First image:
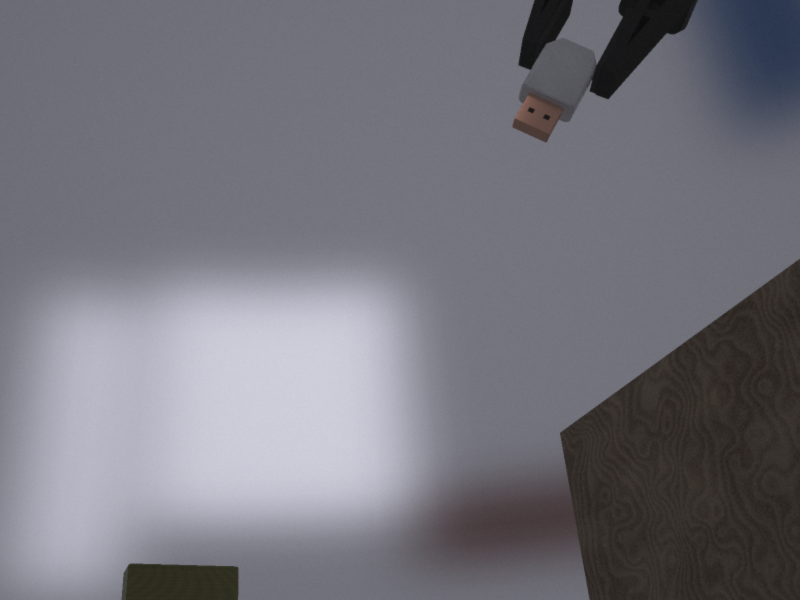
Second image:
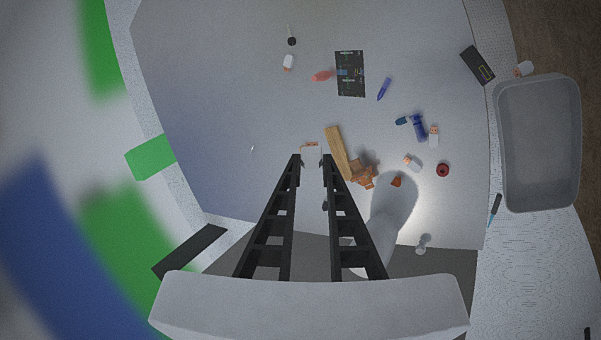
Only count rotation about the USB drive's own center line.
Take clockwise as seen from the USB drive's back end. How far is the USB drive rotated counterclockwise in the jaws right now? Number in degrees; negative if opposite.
4.5
